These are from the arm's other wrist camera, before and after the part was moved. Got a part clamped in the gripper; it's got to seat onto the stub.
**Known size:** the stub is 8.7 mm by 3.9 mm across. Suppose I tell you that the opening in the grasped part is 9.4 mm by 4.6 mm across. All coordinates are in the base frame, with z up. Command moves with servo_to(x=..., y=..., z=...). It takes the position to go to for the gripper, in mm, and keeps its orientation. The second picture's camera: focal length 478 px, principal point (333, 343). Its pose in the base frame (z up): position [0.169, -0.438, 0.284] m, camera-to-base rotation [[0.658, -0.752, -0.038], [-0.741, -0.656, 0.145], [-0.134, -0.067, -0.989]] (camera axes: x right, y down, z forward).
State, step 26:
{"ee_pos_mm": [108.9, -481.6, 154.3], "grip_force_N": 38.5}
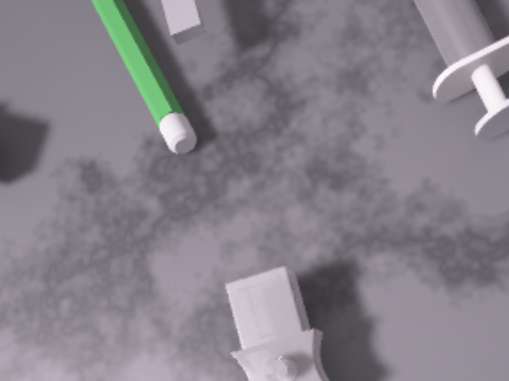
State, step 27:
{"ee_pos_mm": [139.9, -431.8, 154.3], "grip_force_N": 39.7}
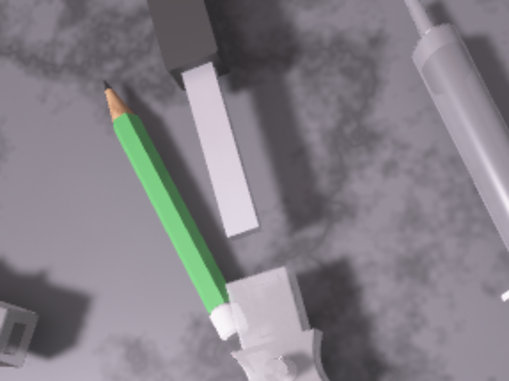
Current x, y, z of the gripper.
[139.9, -431.8, 154.3]
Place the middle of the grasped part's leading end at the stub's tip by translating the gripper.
servo_to(x=146.1, y=-422.3, z=159.4)
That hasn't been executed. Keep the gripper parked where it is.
servo_to(x=139.9, y=-431.8, z=154.3)
